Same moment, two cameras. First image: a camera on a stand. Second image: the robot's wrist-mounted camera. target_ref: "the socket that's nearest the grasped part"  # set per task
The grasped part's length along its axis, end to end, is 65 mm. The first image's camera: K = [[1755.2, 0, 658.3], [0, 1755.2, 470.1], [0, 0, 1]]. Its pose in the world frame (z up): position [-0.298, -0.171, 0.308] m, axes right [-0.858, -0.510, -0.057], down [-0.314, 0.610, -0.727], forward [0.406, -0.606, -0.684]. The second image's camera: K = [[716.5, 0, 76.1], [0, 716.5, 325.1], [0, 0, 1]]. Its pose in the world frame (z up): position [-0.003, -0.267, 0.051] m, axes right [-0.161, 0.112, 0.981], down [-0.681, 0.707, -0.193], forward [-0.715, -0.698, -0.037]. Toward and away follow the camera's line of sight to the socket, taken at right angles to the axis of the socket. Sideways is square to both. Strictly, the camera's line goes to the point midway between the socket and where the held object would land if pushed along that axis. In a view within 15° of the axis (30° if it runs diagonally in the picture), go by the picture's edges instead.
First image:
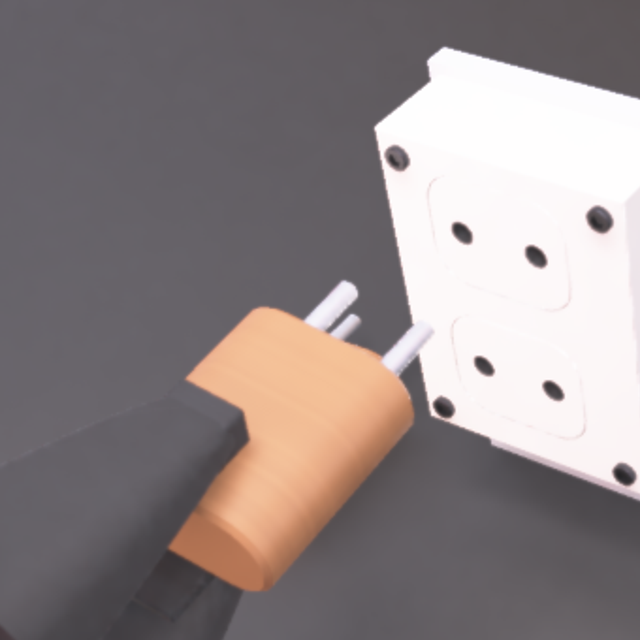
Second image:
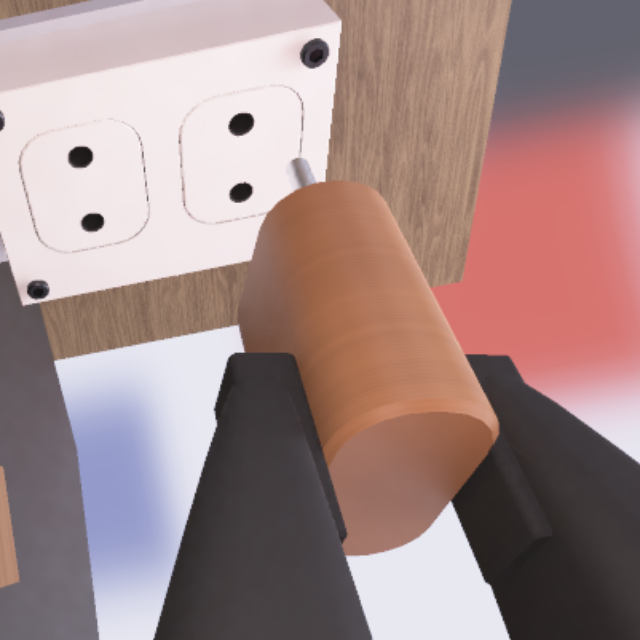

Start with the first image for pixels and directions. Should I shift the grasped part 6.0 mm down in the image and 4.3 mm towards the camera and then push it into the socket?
No. Tilt the grasped part's rear end 4° up in the image and 4° towards the camera, pivoting on its tip. Turn it 11° counterclockwise, as seen from its rear end. Then make that move, and slide it straight in.
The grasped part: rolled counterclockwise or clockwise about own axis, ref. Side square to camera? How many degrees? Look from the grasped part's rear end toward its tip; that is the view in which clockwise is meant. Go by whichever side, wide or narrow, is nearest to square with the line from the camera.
Counterclockwise, 30°
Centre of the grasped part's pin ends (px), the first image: [388, 307]
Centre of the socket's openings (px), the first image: [498, 244]
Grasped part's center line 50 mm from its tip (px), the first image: [233, 475]
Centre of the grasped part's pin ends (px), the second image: [284, 206]
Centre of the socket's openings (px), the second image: [241, 159]
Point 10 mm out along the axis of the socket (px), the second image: [253, 184]
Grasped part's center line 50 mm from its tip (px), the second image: [354, 406]
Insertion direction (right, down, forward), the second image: [-0.11, -0.71, 0.70]
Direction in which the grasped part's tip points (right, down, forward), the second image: [-0.01, -0.72, 0.69]
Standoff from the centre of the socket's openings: 28.8 mm
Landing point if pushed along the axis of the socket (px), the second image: [245, 132]
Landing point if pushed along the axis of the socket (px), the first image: [470, 232]
